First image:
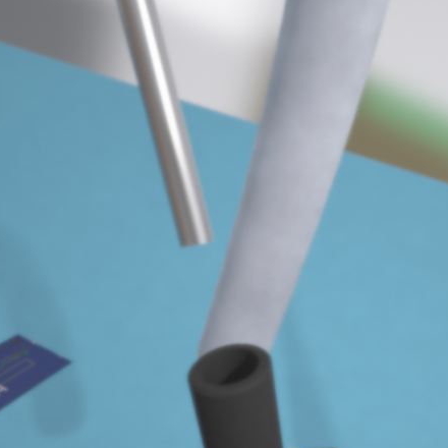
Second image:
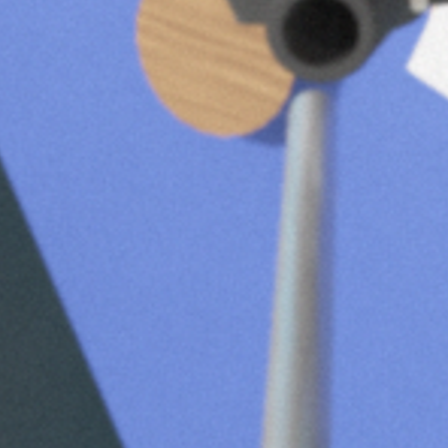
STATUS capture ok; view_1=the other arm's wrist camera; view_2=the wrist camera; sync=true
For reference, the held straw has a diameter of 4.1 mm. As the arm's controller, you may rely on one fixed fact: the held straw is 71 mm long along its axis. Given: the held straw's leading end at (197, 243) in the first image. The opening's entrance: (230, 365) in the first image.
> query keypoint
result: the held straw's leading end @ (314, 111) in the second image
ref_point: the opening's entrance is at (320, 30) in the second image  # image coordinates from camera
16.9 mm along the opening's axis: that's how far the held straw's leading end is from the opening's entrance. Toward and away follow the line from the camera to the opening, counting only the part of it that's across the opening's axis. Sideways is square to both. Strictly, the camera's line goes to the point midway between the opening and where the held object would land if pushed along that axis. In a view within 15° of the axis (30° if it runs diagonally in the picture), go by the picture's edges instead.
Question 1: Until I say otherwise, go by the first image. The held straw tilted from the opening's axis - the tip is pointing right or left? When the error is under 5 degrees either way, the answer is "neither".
neither

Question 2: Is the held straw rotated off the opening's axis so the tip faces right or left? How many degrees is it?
right, 3.2 degrees

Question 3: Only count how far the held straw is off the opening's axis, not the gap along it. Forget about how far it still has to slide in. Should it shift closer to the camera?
Yes

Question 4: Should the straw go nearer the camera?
Yes

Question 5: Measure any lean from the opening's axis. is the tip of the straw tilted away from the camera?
no

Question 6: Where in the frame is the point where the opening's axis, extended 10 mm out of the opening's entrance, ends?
(218, 304)

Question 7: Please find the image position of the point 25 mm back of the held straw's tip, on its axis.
(146, 42)

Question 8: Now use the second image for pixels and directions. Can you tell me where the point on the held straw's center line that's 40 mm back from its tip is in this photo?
(298, 430)

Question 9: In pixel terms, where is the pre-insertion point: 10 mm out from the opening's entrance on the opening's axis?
(296, 52)

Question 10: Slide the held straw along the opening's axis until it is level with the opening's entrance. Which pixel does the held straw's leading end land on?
(353, 66)

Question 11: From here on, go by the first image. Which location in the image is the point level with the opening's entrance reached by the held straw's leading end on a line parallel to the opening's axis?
(217, 348)
